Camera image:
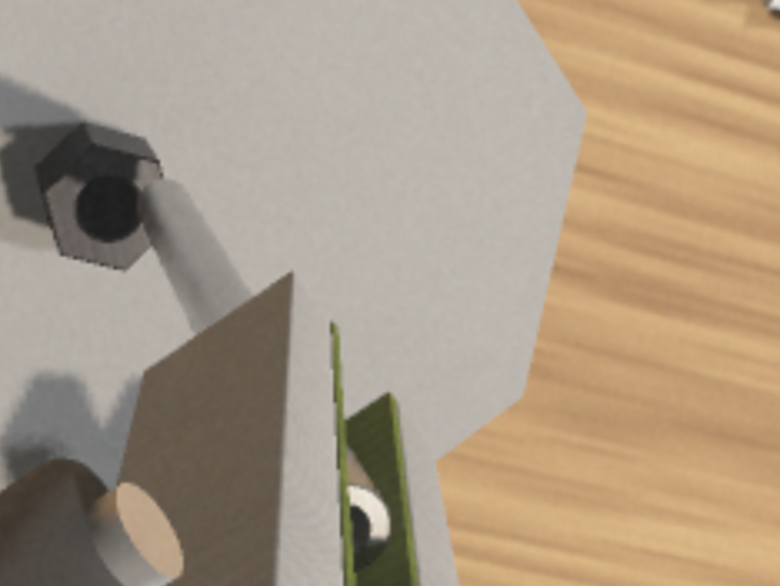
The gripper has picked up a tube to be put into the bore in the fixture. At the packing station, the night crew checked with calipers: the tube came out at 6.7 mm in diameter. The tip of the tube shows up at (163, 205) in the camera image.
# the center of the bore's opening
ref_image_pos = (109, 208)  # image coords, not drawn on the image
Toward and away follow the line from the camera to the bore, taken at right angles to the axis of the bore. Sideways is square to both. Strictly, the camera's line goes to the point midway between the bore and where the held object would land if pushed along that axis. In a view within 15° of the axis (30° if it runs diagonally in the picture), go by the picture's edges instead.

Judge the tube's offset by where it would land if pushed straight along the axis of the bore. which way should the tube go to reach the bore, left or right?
left
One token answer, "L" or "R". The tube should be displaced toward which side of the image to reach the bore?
L
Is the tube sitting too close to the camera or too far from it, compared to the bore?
Too close
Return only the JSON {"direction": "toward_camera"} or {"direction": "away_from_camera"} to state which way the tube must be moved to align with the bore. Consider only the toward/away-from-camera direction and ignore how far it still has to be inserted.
{"direction": "away_from_camera"}
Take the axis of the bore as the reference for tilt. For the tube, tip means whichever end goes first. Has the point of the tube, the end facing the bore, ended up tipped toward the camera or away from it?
Away from it
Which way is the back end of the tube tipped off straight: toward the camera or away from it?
The back end is tipped toward the camera.
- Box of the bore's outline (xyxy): [77, 178, 141, 239]
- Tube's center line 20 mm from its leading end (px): (186, 246)
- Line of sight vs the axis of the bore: 17°
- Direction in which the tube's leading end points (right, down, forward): [-0.19, -0.21, 0.96]
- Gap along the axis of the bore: 11.4 mm
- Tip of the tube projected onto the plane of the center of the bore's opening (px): (149, 181)
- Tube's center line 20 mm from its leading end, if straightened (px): (191, 253)
